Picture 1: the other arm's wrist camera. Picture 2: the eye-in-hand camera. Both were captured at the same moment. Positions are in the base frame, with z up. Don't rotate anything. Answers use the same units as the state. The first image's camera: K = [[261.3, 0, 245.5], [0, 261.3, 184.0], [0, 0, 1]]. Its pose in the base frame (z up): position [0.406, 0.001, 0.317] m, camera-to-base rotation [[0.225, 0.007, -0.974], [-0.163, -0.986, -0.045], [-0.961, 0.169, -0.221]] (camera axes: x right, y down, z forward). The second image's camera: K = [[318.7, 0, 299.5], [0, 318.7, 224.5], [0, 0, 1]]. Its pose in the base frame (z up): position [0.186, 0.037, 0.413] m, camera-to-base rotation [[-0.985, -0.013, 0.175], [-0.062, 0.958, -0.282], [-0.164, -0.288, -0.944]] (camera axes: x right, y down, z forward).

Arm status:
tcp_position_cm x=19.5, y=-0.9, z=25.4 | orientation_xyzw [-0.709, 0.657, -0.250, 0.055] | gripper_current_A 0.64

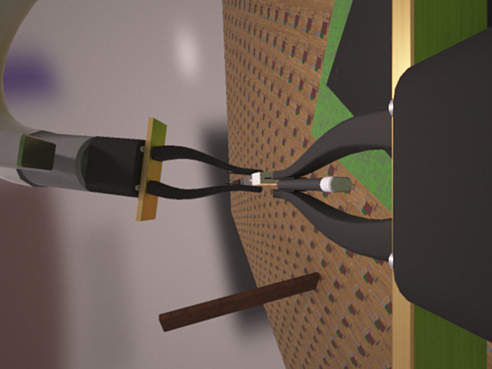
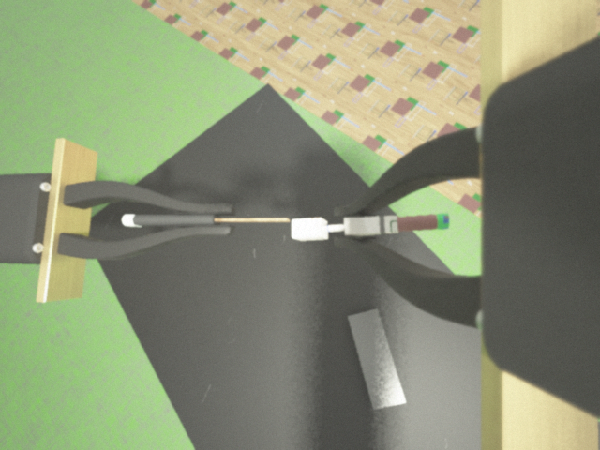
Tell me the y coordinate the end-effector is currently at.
-0.9 cm
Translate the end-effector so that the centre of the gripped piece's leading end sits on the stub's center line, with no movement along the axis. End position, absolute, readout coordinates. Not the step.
x=19.5, y=-1.3, z=26.0
